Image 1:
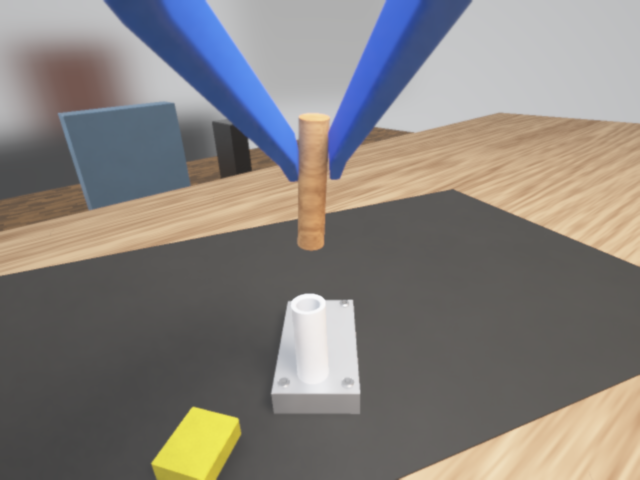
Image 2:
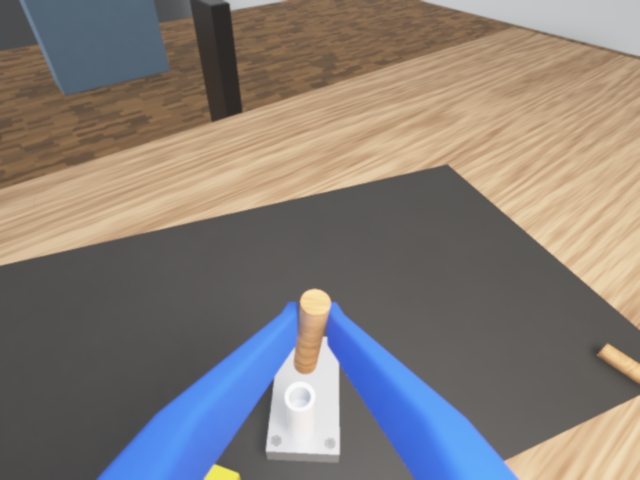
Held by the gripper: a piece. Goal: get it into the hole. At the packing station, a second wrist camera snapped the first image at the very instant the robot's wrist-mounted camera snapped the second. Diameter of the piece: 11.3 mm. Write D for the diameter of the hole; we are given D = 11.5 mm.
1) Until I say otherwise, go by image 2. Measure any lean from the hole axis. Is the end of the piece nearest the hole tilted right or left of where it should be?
left
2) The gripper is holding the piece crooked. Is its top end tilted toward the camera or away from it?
toward
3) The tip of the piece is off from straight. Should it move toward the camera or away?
toward
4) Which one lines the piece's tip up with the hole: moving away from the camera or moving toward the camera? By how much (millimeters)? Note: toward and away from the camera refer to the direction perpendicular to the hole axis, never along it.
Toward, 2.2 mm
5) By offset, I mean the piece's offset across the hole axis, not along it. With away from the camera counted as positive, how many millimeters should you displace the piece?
-2.2 mm
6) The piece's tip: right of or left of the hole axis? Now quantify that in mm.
Right, 2.9 mm
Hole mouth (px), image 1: (308, 303)
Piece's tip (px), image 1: (310, 243)
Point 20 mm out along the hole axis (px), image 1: (305, 265)
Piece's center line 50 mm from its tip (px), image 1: (314, 126)
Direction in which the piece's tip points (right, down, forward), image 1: [-0.03, 0.86, 0.52]
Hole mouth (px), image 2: (300, 396)
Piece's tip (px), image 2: (305, 363)
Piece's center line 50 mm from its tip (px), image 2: (314, 306)
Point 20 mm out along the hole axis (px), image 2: (299, 377)
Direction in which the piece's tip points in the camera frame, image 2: [-0.09, 0.66, 0.75]
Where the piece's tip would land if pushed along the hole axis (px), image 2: (305, 392)
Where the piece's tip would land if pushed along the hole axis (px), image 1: (314, 300)
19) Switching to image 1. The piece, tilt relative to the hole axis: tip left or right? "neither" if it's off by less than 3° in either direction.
Left
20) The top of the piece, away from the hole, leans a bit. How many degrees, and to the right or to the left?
4° to the right
